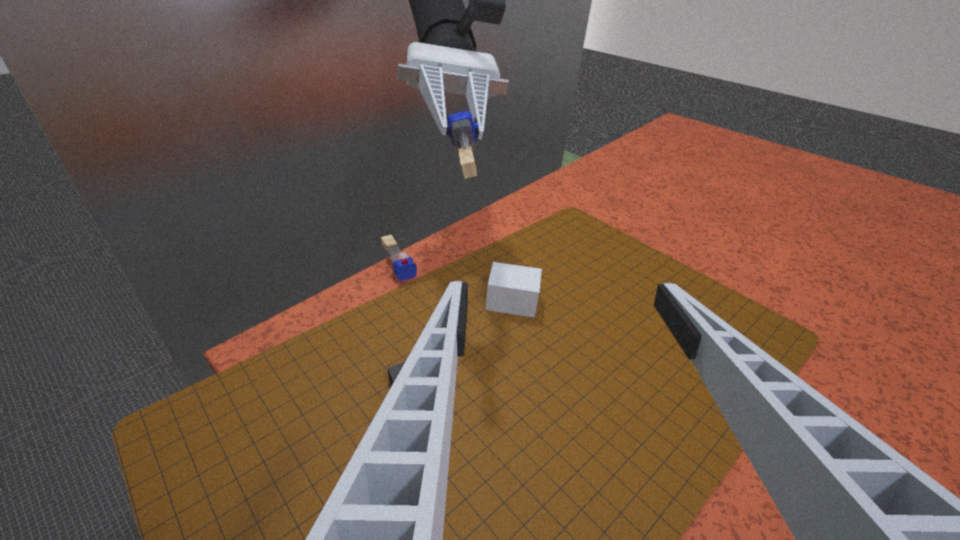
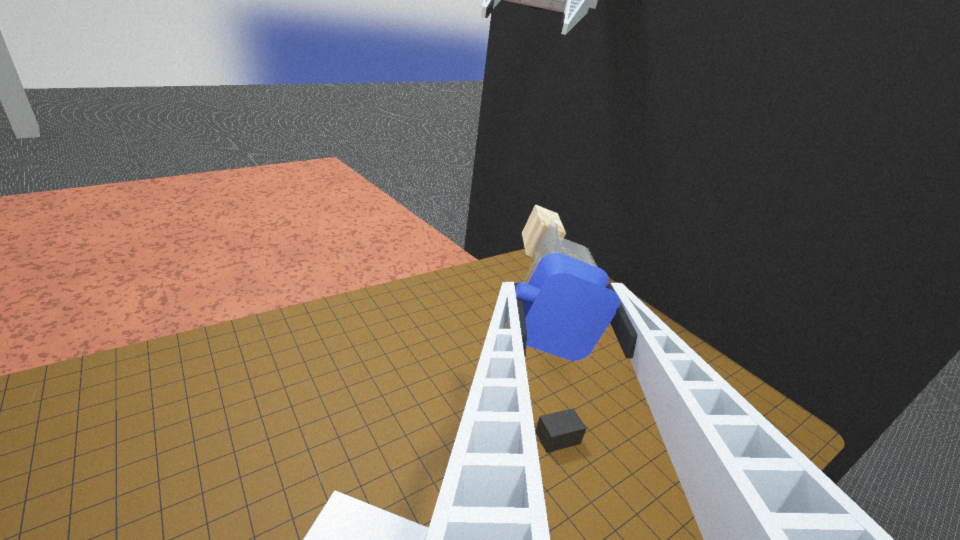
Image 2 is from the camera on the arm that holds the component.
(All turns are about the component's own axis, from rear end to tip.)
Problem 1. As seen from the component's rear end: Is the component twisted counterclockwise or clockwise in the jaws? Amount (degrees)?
clockwise, 22°
